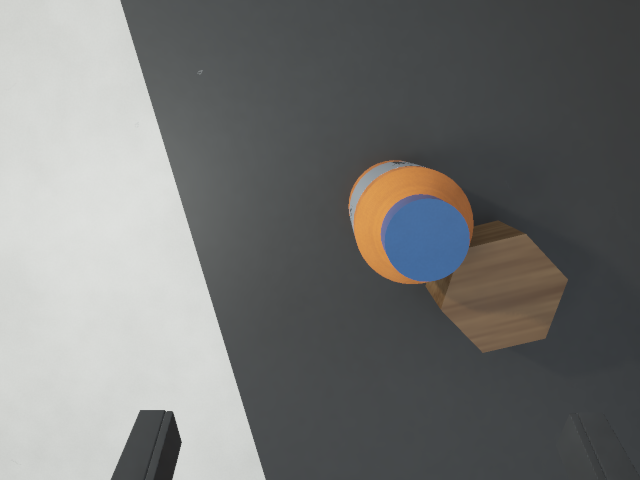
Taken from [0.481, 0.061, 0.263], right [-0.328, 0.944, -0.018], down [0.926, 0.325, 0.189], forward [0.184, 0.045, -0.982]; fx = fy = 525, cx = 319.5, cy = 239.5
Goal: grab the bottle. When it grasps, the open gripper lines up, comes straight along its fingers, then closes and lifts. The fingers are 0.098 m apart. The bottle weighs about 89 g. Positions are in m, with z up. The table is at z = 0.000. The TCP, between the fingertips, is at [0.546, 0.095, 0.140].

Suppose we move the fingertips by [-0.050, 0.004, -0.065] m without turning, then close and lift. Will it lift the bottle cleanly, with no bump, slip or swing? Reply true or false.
true

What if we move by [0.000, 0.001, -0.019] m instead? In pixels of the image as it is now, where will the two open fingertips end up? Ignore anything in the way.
[199, 392] and [536, 394]

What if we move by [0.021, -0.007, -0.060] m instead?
[190, 383] and [452, 385]

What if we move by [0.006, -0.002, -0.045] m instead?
[205, 368] and [491, 370]
